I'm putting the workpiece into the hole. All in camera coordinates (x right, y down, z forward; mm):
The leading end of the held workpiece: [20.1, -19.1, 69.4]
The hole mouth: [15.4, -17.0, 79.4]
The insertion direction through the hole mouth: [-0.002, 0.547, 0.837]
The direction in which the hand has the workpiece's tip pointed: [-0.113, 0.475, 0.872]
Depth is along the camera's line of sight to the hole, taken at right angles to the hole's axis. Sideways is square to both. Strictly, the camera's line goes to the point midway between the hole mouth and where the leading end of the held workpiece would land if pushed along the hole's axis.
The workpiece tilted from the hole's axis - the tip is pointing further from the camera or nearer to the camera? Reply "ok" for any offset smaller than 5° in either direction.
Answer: ok

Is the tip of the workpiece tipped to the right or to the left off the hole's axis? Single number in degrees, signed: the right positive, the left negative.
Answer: -7.5

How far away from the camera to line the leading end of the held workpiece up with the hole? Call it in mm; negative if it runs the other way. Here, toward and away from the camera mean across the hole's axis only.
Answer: 2.1

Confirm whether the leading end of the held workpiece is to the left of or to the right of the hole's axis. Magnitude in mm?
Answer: right, 5.6 mm
